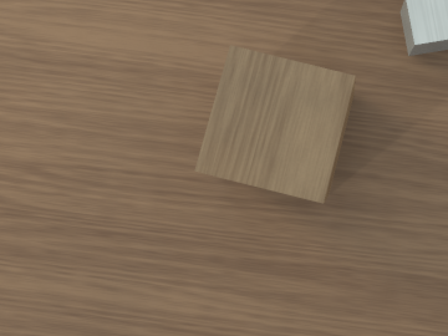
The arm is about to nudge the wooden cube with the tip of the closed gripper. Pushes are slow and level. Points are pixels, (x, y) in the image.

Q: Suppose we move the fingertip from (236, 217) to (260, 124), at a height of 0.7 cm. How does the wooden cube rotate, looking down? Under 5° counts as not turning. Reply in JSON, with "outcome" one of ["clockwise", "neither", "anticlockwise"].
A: {"outcome": "clockwise"}
